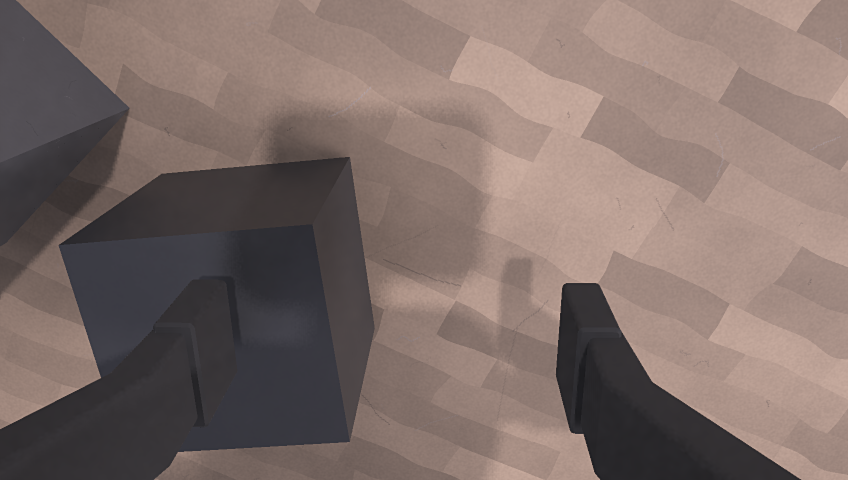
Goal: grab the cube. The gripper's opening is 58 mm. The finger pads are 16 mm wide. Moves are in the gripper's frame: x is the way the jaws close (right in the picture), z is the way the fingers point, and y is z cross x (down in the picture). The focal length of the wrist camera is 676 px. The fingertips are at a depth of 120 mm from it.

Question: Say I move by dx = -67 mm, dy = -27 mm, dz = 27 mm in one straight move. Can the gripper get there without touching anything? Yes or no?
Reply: No

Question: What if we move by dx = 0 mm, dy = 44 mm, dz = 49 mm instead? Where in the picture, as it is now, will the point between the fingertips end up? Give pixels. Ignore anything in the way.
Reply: (412, 383)

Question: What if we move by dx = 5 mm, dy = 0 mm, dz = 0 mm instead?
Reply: (424, 329)

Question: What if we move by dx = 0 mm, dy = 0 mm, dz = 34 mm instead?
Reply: (406, 254)

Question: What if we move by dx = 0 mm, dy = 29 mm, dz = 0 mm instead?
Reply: (397, 460)
